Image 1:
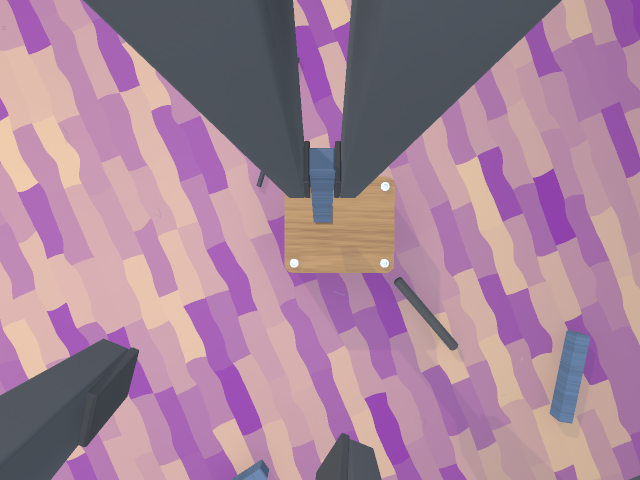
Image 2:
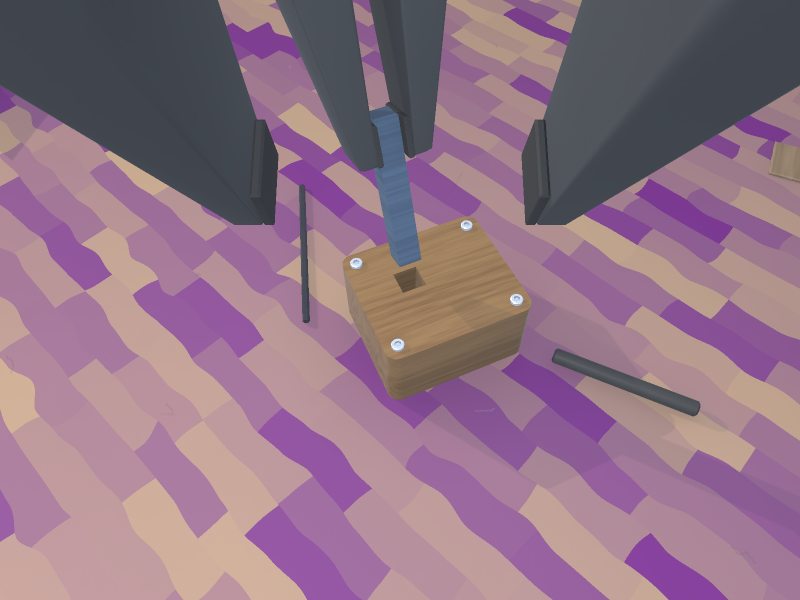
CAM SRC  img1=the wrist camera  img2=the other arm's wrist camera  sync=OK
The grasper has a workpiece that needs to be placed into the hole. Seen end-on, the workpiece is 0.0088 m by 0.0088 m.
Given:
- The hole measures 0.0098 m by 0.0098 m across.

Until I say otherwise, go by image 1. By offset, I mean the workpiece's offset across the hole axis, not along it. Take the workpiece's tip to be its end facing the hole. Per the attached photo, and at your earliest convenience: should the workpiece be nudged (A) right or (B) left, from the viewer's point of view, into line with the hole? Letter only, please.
A
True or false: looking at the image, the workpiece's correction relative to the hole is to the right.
True
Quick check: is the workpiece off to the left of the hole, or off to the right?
It's off to the left.
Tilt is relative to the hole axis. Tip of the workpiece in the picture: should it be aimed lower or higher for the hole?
higher
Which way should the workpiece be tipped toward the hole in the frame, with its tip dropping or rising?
rising
